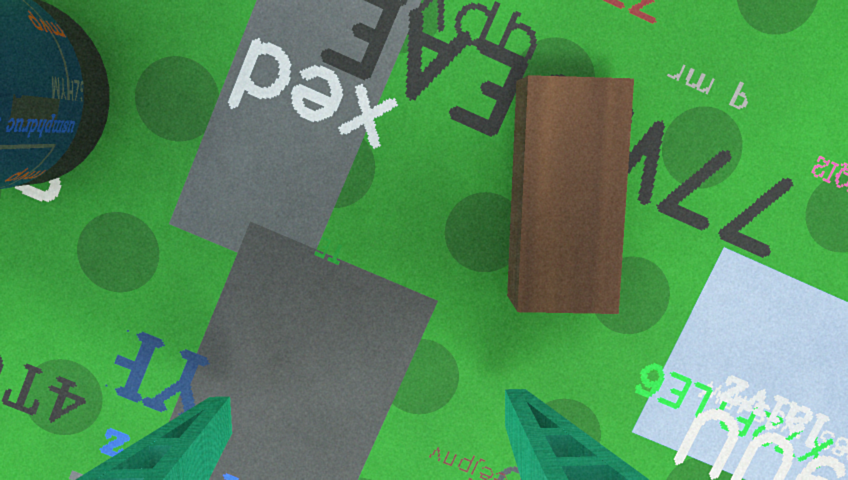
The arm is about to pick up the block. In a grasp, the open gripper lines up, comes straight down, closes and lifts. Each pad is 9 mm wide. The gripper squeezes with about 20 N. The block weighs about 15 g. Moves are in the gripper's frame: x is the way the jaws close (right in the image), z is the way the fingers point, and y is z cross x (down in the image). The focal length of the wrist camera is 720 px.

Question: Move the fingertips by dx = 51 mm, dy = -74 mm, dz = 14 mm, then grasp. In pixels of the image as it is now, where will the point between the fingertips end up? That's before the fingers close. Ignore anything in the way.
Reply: (573, 93)

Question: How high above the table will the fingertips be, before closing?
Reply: 9 mm

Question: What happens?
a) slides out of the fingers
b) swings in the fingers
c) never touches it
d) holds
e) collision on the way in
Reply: d
